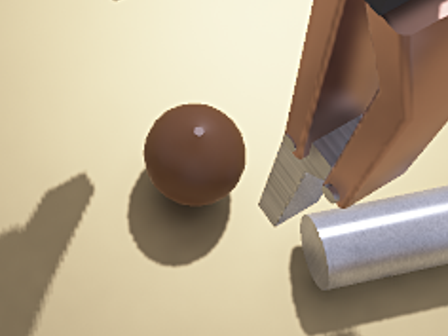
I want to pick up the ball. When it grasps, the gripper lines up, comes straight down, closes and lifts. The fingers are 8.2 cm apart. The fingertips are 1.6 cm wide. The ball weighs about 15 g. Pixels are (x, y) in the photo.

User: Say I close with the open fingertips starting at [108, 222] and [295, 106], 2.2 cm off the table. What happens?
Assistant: It's held firmly, and lifts cleanly.
